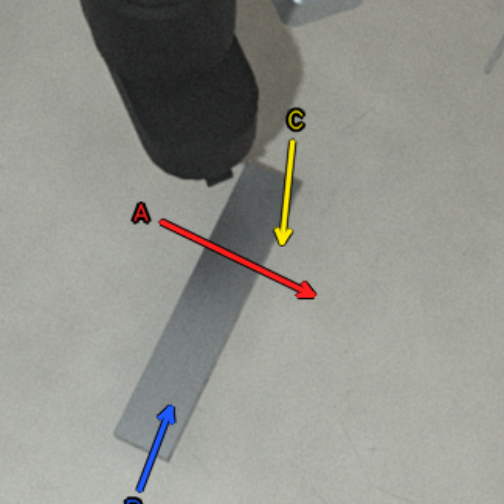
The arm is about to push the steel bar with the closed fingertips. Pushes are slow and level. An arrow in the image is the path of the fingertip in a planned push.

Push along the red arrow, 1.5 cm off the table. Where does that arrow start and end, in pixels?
From (162, 222) to (312, 294)

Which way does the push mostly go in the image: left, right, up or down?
right

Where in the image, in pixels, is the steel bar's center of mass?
(208, 310)

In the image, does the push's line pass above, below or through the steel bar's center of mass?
Above it

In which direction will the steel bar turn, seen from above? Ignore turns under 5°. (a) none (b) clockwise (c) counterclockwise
b
